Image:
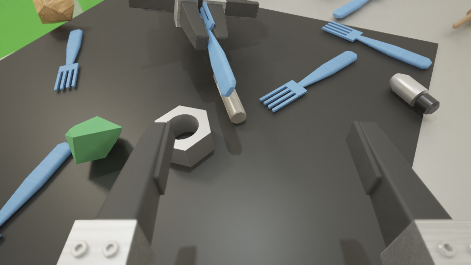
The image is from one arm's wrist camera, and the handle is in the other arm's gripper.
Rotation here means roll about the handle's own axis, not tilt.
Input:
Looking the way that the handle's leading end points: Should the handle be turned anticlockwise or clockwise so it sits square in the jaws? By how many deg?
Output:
clockwise, 20°
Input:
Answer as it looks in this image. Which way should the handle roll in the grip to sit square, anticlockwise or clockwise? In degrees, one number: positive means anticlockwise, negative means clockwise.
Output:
20
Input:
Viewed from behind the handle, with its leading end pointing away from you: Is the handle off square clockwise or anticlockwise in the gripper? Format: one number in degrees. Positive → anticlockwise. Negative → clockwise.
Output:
20
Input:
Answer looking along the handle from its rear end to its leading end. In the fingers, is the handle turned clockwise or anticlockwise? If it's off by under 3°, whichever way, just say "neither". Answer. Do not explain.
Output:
anticlockwise
